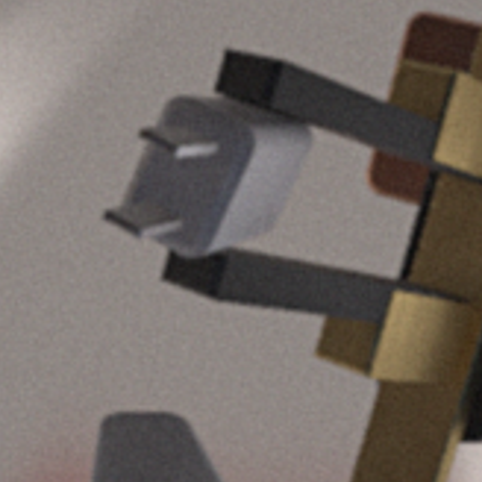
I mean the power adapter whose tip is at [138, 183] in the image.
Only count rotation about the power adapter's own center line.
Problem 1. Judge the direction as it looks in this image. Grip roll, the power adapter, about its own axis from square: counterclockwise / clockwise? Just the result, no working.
clockwise
